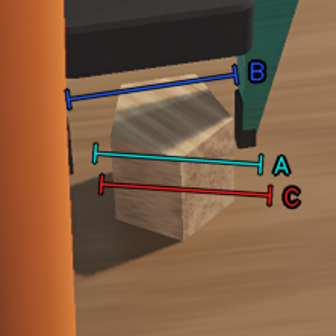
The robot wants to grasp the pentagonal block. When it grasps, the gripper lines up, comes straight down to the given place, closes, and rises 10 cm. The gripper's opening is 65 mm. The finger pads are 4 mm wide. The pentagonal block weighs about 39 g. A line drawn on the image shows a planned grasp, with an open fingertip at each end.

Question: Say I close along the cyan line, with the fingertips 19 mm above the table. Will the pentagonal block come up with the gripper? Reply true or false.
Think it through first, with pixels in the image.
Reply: Open fingertips: (95, 153) and (260, 164)
Way in: clear.
The fingers overlap it by 26 mm from their tips.
Width at the pads: 44 mm
Once gripped, the pads press on it about 5° from head-on.
Weight: about 39 g
Center of mass: (169, 156), 3 mm horizontally from the middle of where it's gripped
The pads can hold that.
Answer: true
